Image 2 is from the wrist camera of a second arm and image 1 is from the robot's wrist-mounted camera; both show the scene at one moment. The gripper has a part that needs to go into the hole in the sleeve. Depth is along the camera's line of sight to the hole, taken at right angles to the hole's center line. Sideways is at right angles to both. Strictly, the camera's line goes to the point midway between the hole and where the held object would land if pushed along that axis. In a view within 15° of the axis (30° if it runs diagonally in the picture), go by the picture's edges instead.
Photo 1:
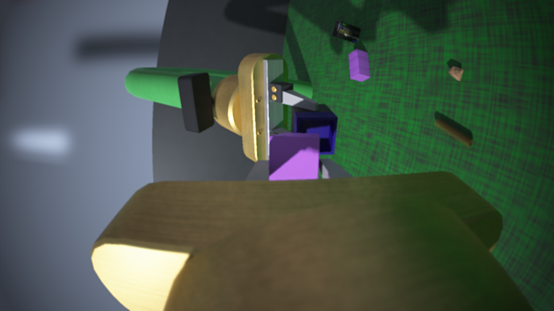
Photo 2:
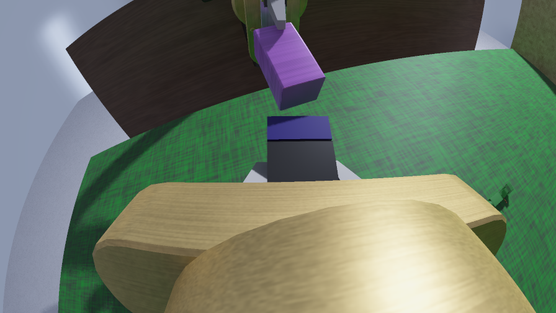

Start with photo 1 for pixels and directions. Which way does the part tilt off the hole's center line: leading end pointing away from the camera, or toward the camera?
Away
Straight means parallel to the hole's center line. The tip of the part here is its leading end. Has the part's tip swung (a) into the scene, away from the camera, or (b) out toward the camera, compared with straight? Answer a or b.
a
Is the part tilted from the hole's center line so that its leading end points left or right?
Right
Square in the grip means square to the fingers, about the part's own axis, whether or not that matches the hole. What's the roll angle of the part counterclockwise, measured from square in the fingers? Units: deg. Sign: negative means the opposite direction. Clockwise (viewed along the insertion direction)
-2
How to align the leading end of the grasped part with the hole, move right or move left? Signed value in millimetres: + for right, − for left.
14.9
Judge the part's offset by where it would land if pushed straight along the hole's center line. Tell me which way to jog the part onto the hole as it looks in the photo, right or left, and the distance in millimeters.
Right, 14.9 millimeters
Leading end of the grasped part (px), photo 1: [301, 150]
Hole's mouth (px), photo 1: [316, 136]
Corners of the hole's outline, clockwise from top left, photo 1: [299, 120], [335, 120], [331, 152], [298, 152]
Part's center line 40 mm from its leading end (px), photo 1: [295, 159]
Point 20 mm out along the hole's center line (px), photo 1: [322, 147]
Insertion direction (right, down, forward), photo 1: [-0.02, -0.47, 0.88]
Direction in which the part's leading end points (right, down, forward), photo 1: [0.21, -0.13, 0.97]
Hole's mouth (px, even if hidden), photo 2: [295, 133]
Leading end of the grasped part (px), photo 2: [301, 94]
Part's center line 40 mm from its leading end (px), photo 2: [276, 46]
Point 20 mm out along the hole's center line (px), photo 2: [293, 107]
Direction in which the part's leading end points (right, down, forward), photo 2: [0.36, 0.90, -0.24]
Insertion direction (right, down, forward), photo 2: [0.02, 0.88, -0.47]
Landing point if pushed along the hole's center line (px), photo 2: [304, 117]
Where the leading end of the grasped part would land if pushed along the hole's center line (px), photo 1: [298, 141]
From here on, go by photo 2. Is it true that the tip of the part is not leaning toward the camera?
Yes
